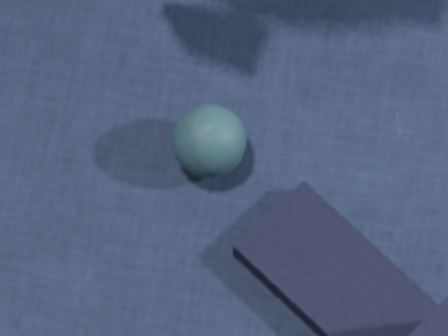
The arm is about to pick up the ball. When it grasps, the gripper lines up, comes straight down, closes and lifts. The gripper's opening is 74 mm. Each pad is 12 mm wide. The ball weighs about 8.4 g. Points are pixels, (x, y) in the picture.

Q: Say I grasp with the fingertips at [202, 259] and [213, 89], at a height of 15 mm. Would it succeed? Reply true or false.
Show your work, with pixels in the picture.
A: Way in: clear.
The fingers overlap it by 15 mm from their tips.
Width at the pads: 29 mm
Once gripped, the pads press on it about 5° from head-on.
Weight: about 8.4 g
Center of mass: [209, 140], 1 mm horizontally from the middle of where it's gripped
The pads can hold that.
Answer: true
